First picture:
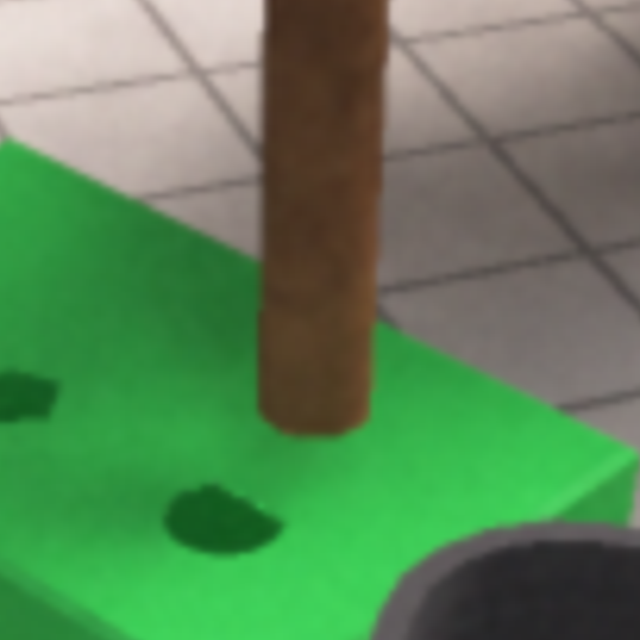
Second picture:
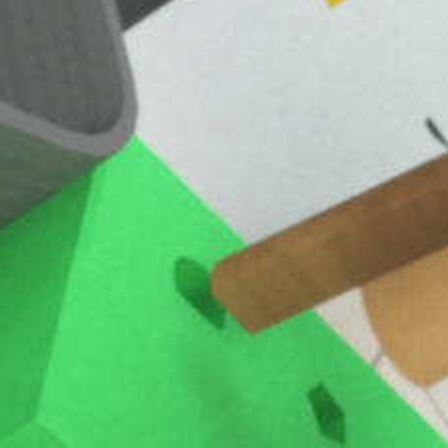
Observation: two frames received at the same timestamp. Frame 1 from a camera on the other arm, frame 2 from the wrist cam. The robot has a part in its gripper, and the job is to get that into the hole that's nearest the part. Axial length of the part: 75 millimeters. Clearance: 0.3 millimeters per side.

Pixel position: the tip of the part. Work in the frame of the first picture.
(314,416)
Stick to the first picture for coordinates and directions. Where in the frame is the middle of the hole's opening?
(224,517)
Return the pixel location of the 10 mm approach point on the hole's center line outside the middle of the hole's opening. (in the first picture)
(222,416)
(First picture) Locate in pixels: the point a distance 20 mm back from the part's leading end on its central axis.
(321,182)
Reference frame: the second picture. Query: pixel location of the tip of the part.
(230,299)
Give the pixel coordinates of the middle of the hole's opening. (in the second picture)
(200,293)
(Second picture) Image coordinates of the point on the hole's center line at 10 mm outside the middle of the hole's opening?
(266,253)
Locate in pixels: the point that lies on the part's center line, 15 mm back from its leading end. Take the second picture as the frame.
(341,248)
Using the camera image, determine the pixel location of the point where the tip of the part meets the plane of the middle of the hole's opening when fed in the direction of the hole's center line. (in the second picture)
(181,330)
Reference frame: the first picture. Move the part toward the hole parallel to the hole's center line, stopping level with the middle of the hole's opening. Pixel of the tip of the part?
(312,487)
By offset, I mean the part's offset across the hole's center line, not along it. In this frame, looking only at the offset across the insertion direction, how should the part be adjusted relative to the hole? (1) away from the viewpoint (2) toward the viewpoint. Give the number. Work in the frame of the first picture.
2
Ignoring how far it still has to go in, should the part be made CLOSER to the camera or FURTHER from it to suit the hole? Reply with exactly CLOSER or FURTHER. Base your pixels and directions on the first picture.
CLOSER
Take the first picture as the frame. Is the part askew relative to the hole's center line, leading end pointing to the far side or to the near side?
near side
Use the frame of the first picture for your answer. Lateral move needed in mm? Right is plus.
-7 mm
